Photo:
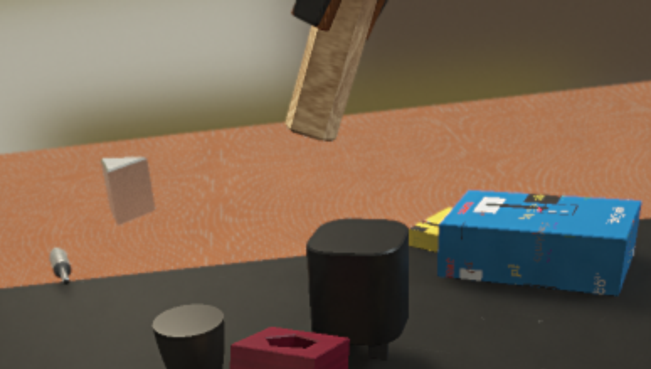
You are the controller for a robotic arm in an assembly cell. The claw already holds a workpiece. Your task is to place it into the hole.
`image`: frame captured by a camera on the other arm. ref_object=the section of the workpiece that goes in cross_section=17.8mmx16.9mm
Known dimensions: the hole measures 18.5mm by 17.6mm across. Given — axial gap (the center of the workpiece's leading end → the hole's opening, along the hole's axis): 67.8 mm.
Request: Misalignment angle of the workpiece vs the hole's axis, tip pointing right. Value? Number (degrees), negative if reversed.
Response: -14
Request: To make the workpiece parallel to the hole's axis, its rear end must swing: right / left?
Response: Left
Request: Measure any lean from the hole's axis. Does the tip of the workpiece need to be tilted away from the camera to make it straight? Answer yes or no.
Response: no
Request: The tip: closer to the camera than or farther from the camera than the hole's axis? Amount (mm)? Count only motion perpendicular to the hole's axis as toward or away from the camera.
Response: Unclear from this view: probably between 3.0 mm farther and 13.0 mm farther. A closer look or another angle would help.
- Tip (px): (308, 135)
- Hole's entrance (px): (291, 341)
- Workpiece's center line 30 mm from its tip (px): (335, 39)
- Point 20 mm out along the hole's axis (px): (293, 283)
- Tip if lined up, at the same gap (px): (298, 135)
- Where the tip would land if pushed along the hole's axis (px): (300, 334)
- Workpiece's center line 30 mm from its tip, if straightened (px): (312, 35)
